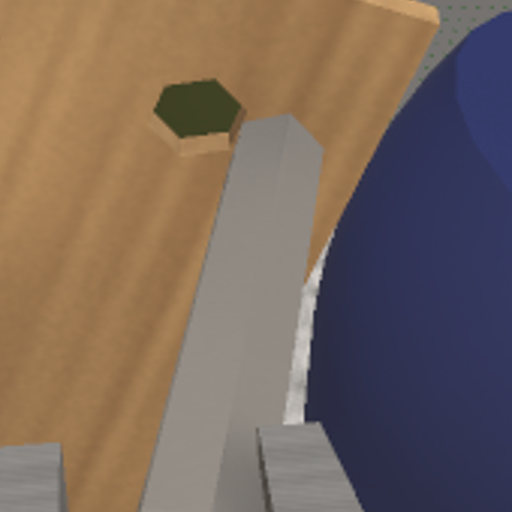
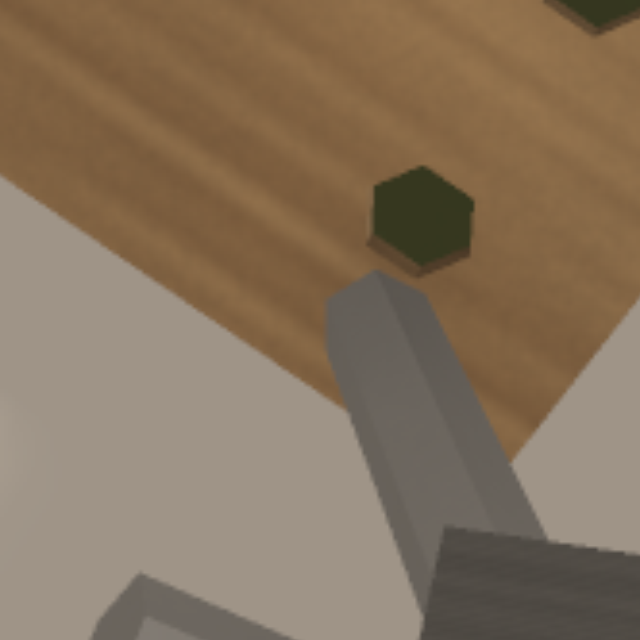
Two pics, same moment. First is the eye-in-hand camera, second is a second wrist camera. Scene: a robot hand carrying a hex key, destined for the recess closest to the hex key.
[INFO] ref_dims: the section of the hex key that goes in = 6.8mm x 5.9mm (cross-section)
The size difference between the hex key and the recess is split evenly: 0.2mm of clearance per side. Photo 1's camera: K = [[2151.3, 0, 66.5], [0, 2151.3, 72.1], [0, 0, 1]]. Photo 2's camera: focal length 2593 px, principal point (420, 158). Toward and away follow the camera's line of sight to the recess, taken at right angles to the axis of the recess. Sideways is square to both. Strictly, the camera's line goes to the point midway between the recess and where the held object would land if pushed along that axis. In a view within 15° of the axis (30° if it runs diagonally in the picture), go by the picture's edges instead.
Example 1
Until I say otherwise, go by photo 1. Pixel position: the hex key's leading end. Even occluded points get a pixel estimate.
(276, 155)
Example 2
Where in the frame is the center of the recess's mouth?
(197, 118)
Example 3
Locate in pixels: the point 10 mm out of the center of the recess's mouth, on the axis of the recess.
(197, 204)
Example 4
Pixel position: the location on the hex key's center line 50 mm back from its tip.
(204, 503)
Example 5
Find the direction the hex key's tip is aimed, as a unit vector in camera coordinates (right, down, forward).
[0.16, -0.30, 0.94]
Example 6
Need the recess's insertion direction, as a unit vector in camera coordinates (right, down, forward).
[0.05, -0.56, 0.83]
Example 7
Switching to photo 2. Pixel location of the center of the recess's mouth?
(419, 222)
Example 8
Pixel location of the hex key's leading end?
(375, 321)
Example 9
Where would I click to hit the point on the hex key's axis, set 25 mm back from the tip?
(449, 494)
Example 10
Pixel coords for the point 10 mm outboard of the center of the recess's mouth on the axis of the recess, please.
(393, 283)
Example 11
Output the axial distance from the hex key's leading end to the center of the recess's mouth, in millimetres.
3.2 mm
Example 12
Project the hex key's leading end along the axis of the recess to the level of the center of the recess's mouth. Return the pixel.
(383, 301)
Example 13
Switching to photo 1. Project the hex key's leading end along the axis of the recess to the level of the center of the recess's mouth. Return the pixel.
(275, 128)
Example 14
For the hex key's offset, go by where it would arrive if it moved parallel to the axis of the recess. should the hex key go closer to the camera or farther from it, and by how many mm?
closer to the camera, 1.0 mm
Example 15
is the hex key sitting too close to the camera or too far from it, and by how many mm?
too far from the camera, 1.0 mm
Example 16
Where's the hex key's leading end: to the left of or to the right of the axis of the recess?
Right
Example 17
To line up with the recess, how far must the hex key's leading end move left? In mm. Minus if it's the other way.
+5.5
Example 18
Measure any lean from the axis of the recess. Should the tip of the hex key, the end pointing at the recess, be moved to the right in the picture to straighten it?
No
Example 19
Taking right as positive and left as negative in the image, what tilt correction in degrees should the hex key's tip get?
-5°
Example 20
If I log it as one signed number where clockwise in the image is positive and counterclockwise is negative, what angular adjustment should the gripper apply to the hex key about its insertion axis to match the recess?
4°
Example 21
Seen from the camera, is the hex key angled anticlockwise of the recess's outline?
Yes
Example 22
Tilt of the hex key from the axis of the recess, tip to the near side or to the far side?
Far side
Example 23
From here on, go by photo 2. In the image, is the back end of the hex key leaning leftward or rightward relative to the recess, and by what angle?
Rightward, 16°
